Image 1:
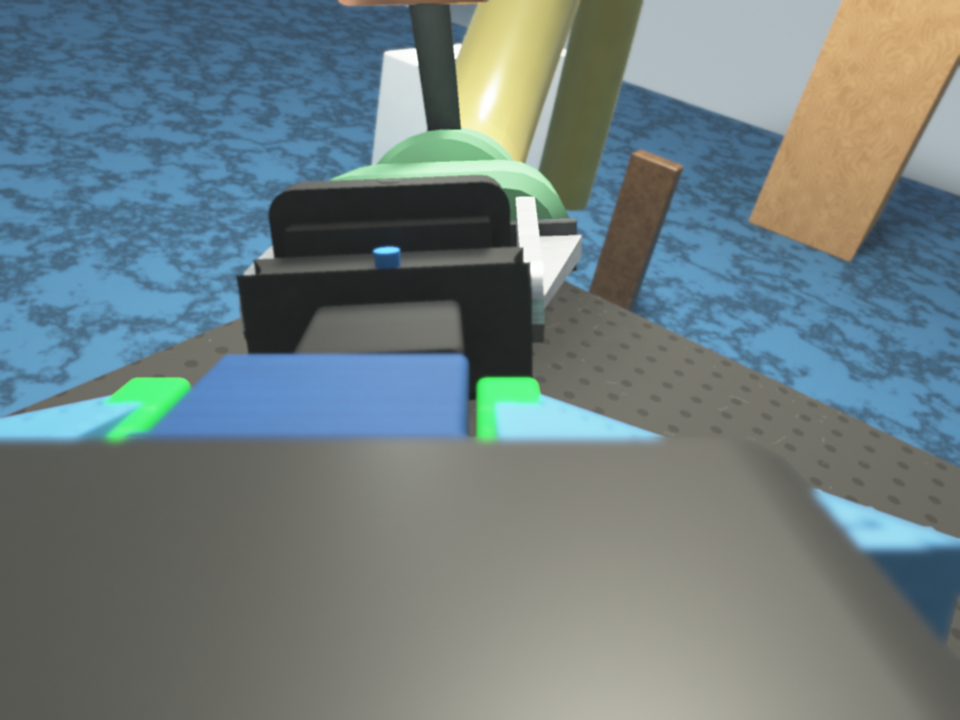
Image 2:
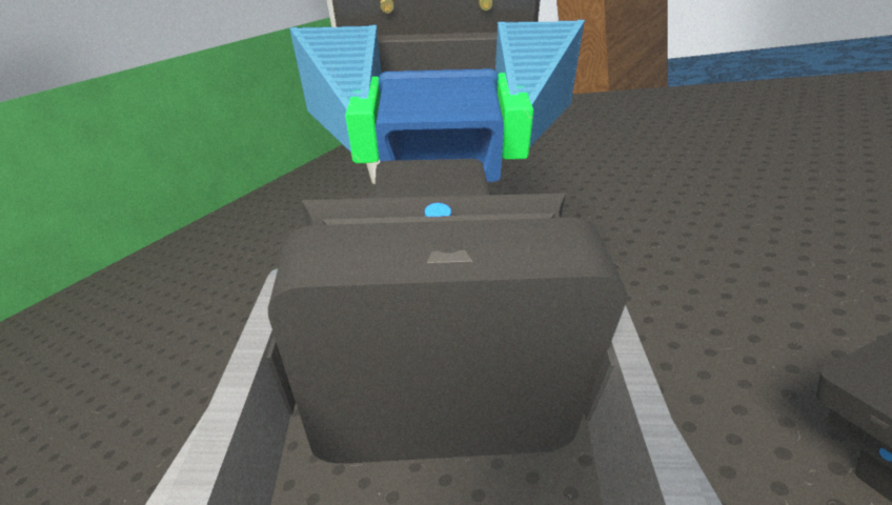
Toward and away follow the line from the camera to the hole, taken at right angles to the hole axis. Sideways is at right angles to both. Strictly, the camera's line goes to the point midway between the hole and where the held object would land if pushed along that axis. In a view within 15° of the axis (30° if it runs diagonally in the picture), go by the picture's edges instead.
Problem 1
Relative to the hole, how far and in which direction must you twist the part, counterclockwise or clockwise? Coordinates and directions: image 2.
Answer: Twist it 2° counterclockwise.

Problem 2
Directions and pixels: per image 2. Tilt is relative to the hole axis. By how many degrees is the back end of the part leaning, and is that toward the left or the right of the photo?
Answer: 3°, toward the right.

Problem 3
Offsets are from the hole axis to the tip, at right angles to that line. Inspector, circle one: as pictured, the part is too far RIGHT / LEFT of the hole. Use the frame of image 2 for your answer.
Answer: Left

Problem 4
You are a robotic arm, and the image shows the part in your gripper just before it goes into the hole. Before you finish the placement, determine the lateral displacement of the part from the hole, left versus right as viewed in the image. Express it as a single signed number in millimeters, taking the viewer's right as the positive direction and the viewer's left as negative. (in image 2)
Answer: -3.0 mm
